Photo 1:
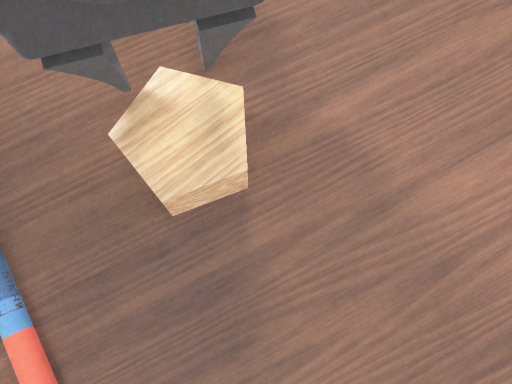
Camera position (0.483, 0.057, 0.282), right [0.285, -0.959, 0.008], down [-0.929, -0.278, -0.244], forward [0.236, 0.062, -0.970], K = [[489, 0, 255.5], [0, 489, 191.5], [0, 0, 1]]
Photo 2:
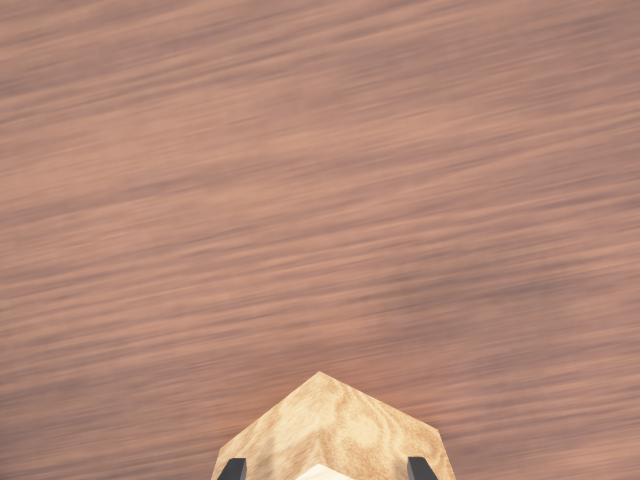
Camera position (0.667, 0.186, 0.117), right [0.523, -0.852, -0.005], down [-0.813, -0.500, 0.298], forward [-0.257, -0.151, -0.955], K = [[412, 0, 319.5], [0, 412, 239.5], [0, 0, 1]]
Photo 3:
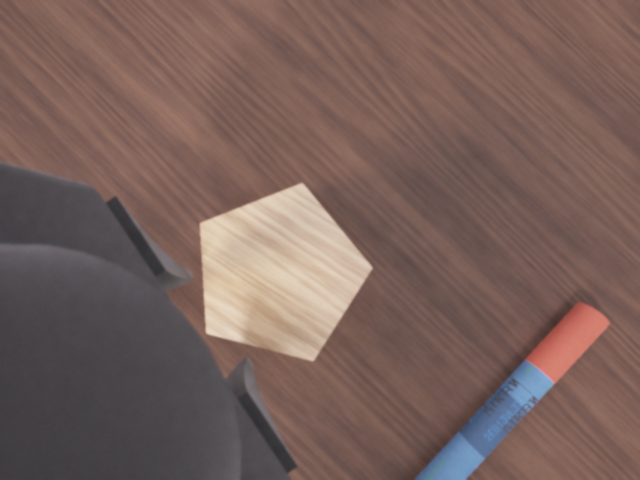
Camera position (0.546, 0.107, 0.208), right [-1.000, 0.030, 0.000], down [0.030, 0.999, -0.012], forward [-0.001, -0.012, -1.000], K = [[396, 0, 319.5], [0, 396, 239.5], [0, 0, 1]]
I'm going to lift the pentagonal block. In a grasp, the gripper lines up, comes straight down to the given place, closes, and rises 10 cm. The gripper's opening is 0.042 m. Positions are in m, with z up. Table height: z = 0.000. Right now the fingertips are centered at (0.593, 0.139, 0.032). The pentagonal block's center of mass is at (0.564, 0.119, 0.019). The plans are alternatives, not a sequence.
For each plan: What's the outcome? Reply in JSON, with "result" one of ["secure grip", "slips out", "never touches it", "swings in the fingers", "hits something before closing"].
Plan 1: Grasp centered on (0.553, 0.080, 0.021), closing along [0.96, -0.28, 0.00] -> {"result": "slips out"}
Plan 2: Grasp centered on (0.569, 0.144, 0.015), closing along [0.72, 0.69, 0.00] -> {"result": "hits something before closing"}
